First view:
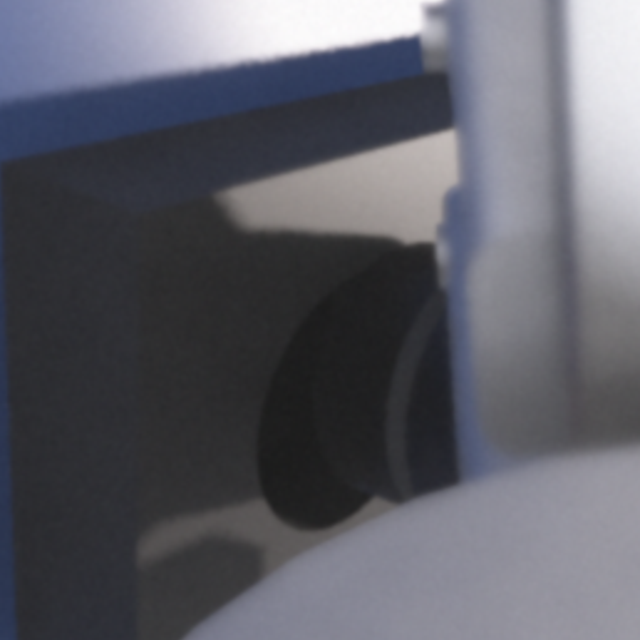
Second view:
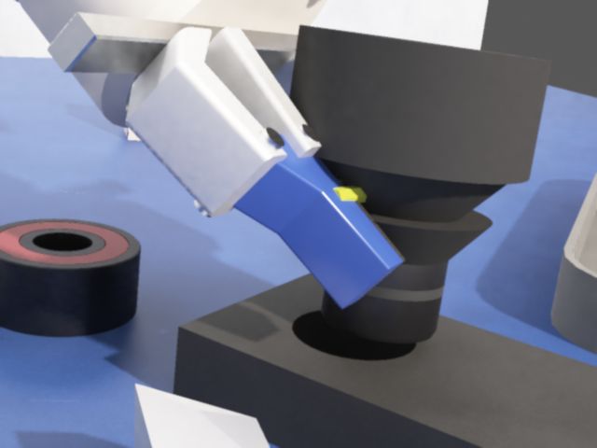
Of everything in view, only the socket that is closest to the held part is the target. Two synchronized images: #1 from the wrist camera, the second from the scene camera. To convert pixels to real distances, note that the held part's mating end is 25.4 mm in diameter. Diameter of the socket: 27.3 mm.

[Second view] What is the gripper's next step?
Tilt the held part's rear end 5 degrees toward the viewer, pivoting on its tip. Shift the held part 5 mm to the left and 2 mm toward the viewer. Then slide it straight in.
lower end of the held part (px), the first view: [395, 365]
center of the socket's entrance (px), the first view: [352, 402]
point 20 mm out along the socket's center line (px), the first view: [520, 473]
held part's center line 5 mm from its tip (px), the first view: [435, 377]
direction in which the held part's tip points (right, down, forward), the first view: [-0.78, -0.21, 0.59]
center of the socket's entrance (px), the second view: [354, 333]
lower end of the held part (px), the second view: [377, 323]
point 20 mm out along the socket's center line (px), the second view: [366, 246]
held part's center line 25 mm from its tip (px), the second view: [396, 212]
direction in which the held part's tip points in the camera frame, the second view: [-0.14, 0.97, 0.20]
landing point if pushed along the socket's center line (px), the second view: [376, 333]
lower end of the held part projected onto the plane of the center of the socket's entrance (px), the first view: [377, 358]
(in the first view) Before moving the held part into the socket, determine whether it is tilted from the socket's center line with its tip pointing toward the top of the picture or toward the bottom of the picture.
down
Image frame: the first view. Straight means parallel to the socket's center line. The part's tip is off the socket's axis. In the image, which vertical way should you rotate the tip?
Up
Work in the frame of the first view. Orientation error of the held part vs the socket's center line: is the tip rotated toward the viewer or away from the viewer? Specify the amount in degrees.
4 degrees away
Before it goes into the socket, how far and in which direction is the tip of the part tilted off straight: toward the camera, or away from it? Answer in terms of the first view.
4° away from the camera
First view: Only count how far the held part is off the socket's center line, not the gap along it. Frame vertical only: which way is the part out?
Toward the top
